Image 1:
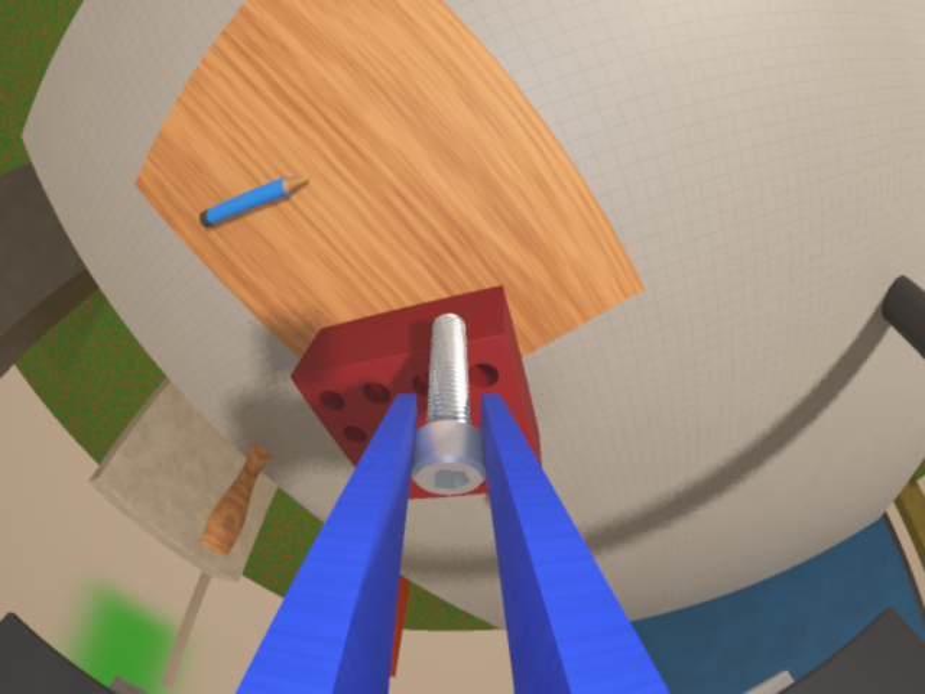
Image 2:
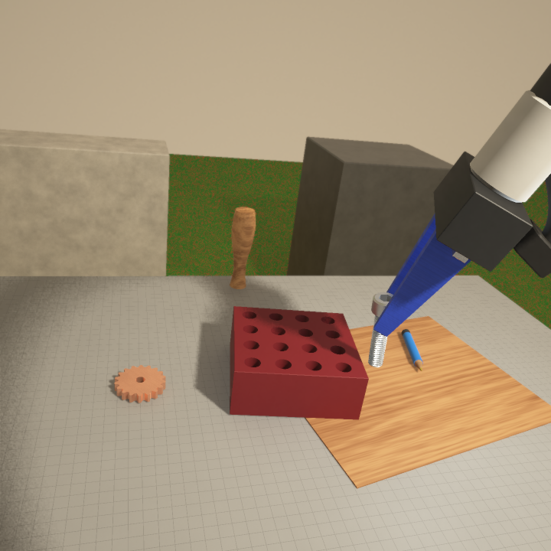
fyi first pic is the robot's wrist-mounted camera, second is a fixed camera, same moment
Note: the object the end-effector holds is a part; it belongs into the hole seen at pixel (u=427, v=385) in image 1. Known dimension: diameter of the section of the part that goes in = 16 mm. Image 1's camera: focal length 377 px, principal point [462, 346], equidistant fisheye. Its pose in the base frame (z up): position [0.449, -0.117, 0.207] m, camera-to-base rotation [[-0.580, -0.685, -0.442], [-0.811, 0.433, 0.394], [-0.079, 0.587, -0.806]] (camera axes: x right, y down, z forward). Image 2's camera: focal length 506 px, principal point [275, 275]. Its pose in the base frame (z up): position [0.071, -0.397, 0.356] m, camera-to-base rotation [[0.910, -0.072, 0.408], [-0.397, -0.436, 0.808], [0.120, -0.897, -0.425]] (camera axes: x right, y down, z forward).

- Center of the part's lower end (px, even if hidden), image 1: [448, 326]
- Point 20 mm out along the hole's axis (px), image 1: [421, 411]
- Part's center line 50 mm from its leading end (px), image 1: [448, 406]
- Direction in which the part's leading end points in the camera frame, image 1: [-0.03, -0.65, 0.76]
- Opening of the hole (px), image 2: [337, 350]
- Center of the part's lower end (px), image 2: [375, 362]
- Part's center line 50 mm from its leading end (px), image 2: [381, 324]
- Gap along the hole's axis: 3 mm
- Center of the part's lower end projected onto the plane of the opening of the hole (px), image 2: [374, 364]
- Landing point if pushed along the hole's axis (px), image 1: [449, 323]
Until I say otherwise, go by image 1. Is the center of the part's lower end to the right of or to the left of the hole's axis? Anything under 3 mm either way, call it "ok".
Right
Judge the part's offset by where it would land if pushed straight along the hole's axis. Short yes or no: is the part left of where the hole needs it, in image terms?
No
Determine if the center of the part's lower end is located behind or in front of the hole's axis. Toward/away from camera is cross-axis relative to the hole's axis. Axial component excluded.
In front
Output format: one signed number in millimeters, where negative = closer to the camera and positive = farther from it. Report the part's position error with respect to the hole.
-43
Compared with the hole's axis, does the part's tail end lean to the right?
Yes
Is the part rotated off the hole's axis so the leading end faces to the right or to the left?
Left
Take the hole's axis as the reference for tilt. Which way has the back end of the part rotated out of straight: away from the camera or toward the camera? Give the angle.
Away from the camera, 2.8°
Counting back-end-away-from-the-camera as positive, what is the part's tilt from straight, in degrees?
2.8 degrees
